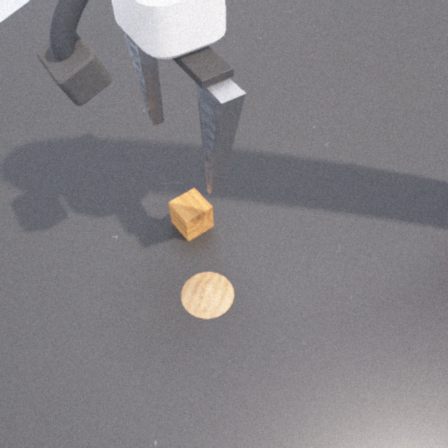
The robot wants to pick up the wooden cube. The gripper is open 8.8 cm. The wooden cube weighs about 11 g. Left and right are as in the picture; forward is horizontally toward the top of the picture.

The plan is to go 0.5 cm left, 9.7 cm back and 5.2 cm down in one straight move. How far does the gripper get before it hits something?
All the way
